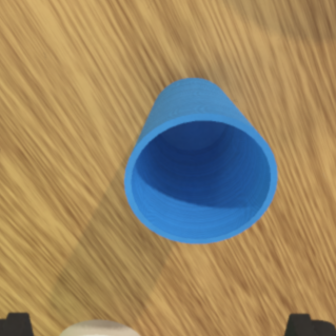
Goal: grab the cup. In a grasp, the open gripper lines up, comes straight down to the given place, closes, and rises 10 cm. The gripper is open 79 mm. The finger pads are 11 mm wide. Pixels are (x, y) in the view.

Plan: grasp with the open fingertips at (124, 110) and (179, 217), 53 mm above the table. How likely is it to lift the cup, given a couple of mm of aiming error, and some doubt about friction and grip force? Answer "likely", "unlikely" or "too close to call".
too close to call
